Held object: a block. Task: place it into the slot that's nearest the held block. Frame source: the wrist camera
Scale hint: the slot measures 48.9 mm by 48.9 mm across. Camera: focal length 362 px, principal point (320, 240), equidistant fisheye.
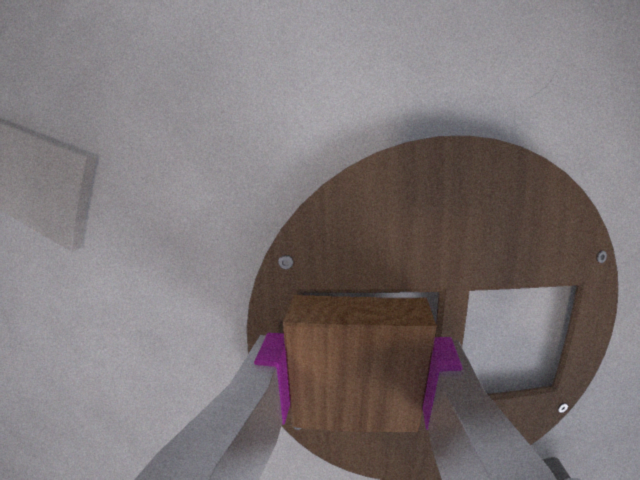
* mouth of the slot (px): (370, 354)
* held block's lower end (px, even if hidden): (358, 350)
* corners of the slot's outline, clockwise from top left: (302, 294), (440, 293), (427, 402), (308, 403)
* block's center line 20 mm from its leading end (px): (357, 385)
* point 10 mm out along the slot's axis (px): (371, 369)
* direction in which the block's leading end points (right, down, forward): [0.11, -0.30, 0.95]
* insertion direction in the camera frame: [0.09, -0.23, 0.97]
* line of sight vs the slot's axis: 32 degrees
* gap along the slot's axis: 2.1 mm
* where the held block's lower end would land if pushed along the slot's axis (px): (358, 347)
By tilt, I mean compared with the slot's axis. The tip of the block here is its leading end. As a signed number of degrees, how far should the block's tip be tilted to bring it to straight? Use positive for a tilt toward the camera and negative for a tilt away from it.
-4°
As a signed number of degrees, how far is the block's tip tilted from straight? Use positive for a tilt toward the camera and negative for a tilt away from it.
+4°
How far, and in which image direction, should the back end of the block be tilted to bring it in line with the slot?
2° to the right
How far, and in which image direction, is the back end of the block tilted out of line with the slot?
2° to the left
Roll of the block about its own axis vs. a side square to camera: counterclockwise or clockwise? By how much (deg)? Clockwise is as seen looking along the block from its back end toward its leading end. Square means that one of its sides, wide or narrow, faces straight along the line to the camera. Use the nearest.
0 degrees
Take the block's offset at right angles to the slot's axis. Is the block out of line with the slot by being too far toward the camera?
Yes
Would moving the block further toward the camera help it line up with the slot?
No
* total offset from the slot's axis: 5.3 mm
